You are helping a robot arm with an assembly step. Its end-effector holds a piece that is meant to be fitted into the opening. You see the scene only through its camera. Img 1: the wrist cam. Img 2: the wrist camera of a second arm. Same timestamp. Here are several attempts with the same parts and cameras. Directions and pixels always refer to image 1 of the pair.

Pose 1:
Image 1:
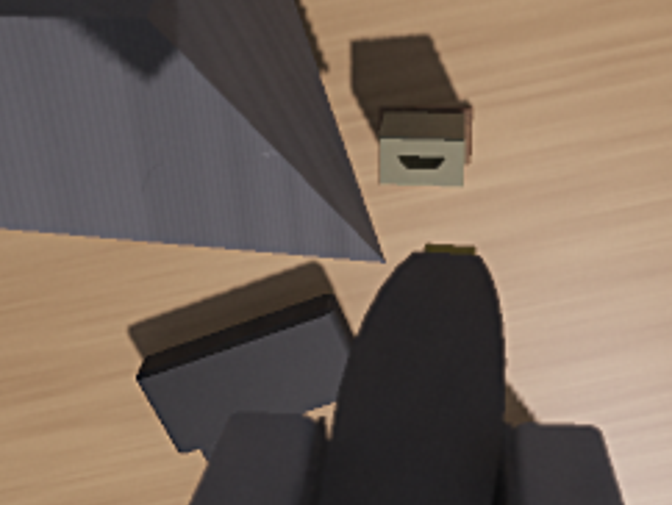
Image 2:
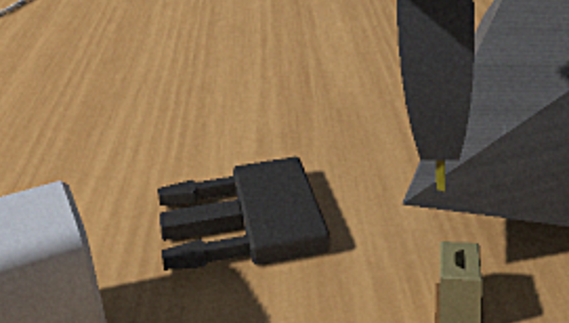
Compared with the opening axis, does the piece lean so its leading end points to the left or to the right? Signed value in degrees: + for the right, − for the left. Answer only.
3
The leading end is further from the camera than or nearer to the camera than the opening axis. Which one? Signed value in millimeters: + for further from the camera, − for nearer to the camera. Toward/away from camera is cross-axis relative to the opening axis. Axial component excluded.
4.5
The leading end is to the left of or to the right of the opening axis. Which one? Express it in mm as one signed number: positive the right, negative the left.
5.7
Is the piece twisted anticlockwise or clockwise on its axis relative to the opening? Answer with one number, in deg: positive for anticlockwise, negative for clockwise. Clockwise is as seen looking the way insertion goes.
0

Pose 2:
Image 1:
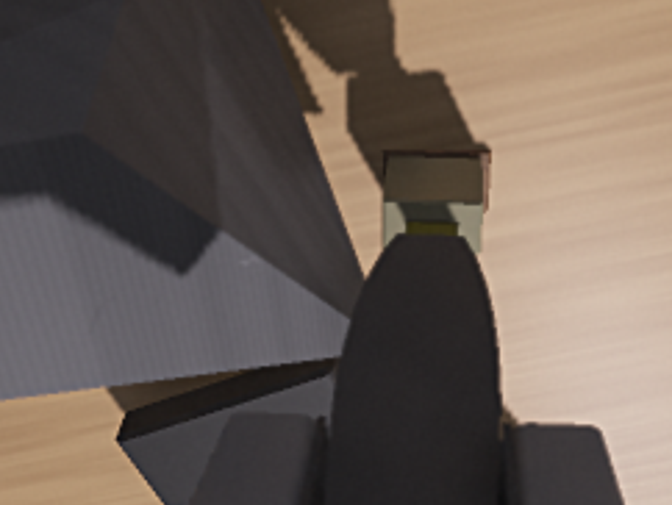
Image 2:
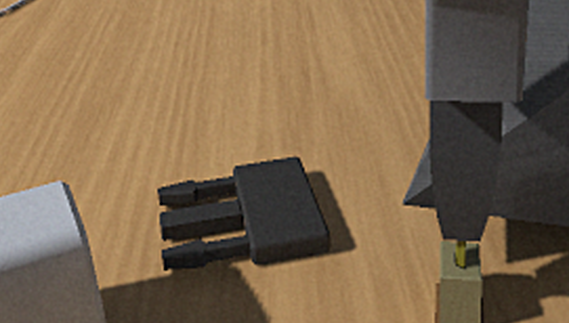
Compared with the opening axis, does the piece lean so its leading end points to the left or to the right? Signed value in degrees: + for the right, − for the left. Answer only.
0
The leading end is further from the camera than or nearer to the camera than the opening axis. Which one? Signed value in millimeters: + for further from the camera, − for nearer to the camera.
0.0
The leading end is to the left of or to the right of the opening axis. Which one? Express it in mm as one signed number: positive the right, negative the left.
0.0
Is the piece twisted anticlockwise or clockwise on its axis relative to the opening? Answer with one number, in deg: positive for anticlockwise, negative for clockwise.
0

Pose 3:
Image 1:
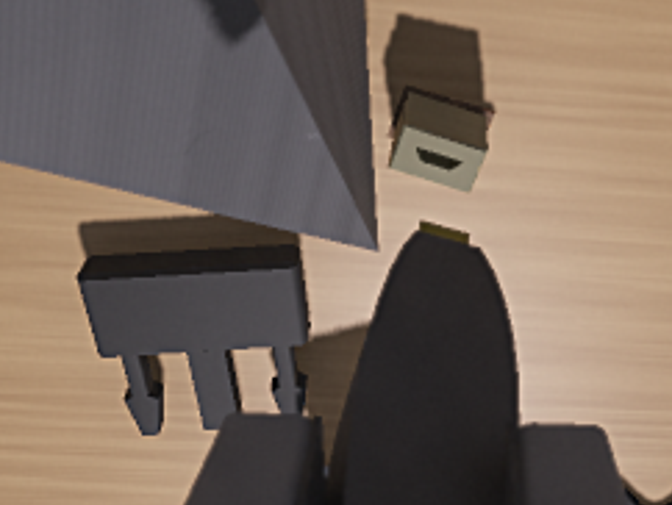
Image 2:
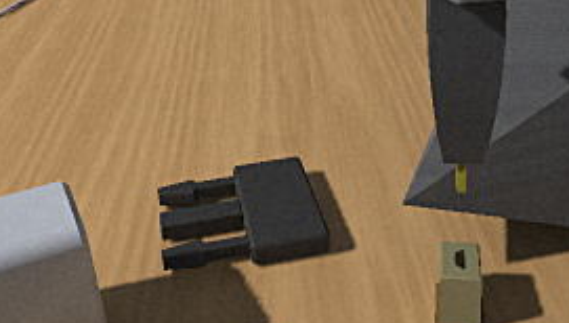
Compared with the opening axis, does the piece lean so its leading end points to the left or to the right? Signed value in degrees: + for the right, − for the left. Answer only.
2
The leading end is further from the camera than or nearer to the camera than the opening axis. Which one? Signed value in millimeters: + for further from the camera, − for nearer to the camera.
1.0
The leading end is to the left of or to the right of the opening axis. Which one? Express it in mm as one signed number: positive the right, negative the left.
1.6
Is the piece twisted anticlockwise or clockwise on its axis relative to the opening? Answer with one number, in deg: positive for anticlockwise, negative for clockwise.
3

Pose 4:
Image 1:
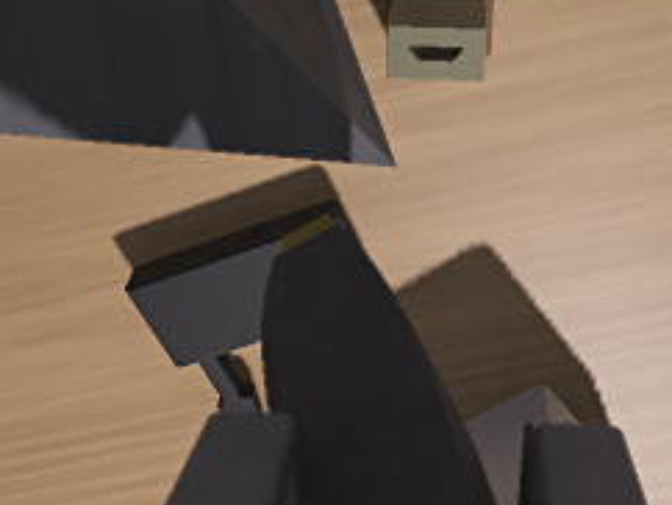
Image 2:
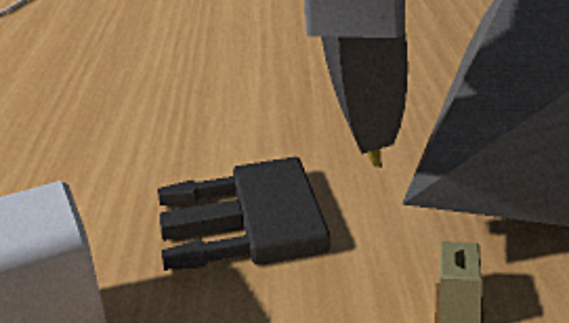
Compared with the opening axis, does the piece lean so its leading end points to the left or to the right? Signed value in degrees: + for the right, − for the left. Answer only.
-20
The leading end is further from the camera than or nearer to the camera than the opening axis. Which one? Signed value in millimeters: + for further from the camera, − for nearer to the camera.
24.6
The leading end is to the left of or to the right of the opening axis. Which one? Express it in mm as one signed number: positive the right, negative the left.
-13.0
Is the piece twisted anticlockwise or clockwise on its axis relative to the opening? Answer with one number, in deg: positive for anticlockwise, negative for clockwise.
23

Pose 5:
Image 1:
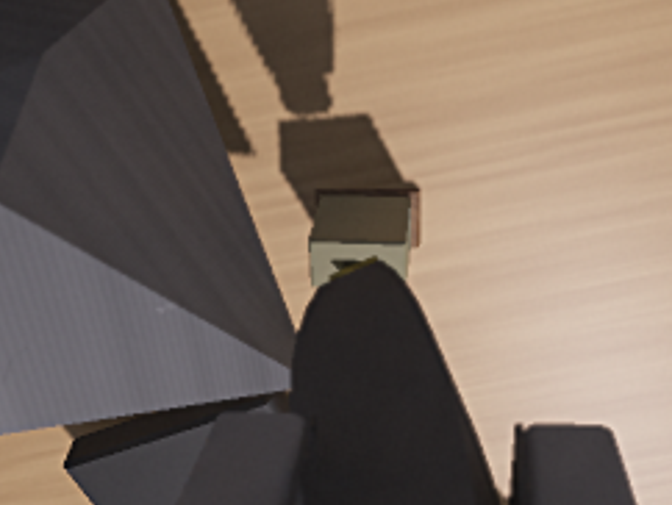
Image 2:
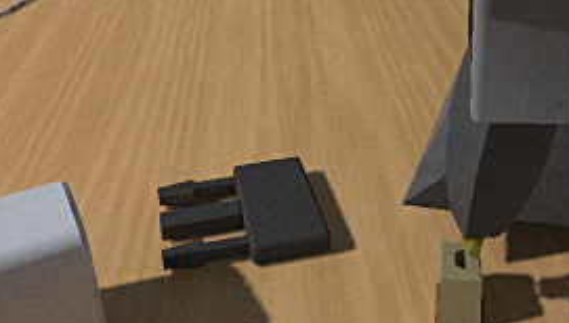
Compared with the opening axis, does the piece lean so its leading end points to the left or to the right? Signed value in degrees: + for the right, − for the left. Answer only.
-11
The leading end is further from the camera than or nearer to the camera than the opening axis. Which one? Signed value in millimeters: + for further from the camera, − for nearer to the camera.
-1.7
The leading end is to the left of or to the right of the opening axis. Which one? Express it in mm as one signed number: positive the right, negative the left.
-0.3
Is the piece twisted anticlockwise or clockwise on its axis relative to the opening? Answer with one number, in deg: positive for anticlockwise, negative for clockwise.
21
